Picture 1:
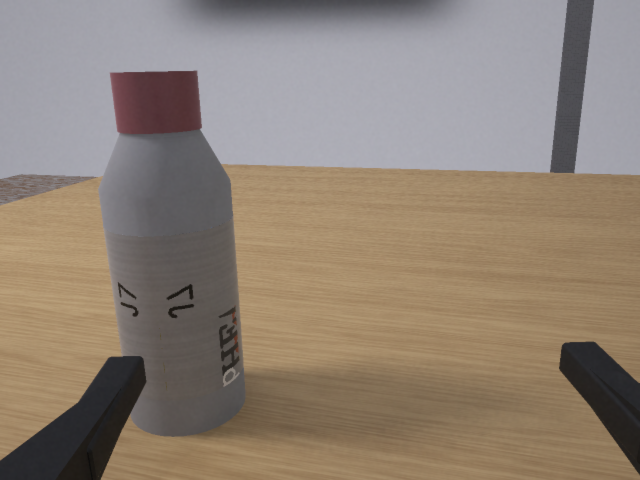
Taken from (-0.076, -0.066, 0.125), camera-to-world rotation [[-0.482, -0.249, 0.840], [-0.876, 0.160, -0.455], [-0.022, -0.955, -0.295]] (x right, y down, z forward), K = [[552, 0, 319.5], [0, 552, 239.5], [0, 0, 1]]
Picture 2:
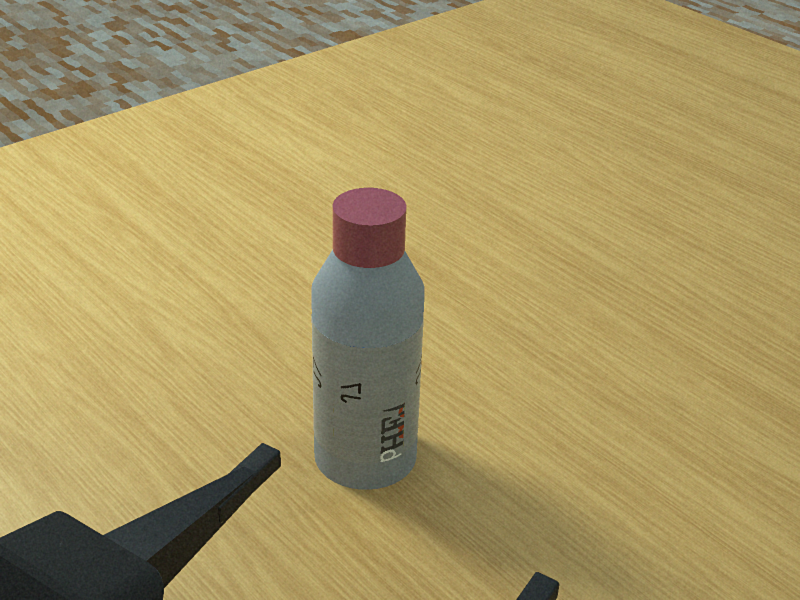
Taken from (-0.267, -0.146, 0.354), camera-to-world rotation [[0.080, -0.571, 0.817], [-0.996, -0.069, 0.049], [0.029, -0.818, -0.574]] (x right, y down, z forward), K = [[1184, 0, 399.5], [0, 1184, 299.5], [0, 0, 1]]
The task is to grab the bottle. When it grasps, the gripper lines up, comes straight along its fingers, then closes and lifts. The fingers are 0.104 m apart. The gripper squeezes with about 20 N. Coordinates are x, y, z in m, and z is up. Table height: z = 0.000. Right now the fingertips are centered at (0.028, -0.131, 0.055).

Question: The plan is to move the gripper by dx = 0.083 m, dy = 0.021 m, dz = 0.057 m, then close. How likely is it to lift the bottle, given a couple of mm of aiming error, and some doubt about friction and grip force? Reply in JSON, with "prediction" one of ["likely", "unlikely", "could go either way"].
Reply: {"prediction": "could go either way"}

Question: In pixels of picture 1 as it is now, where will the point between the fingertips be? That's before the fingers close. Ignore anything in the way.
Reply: (163, 115)

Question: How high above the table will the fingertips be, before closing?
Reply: 0.112 m

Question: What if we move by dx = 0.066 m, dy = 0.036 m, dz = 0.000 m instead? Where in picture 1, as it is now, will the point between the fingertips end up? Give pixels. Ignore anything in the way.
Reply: (149, 302)

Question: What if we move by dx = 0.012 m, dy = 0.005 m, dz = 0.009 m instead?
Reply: (314, 318)

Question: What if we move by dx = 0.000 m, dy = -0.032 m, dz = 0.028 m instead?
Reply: (456, 235)

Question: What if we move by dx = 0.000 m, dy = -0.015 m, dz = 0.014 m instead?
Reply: (401, 300)

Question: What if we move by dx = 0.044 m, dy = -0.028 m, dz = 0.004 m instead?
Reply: (352, 273)

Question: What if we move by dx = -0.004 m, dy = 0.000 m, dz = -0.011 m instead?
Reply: (364, 407)
